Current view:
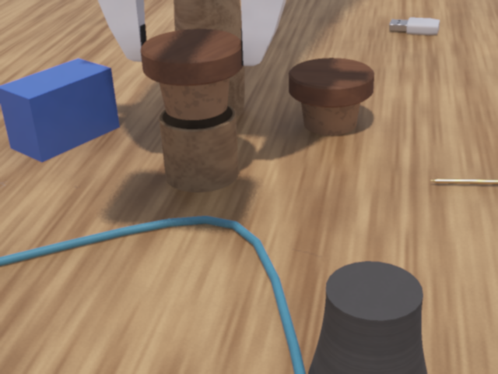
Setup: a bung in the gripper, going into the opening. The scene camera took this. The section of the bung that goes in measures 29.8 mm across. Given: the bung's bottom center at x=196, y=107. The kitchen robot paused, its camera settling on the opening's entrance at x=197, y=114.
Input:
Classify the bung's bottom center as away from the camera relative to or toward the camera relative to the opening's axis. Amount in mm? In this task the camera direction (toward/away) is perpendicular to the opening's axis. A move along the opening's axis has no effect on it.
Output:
away, 1.0 mm
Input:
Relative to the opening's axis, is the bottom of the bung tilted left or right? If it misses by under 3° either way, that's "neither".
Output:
neither
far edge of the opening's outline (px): x=196, y=101
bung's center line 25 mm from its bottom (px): x=192, y=50
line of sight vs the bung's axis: 67°
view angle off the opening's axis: 67°
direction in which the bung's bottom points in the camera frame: [0.03, 0.86, 0.51]
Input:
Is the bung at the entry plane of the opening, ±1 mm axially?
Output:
no
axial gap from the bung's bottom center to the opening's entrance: 2.9 mm
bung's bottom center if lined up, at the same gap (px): x=197, y=108
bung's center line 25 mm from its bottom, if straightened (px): x=191, y=50
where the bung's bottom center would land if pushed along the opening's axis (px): x=197, y=113
